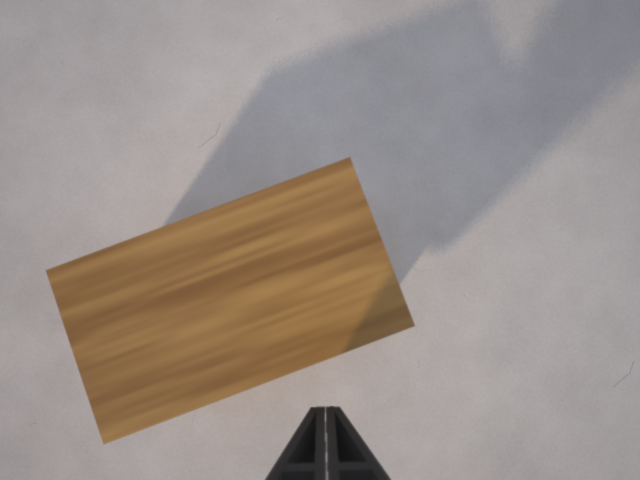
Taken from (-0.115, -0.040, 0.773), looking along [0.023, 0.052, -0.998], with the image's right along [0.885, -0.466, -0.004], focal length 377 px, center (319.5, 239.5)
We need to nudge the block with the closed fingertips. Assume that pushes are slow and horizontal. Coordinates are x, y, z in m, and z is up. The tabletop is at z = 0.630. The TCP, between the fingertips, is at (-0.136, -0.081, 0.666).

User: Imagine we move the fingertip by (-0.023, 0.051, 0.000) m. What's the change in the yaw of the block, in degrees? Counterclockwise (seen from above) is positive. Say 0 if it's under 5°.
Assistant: -34
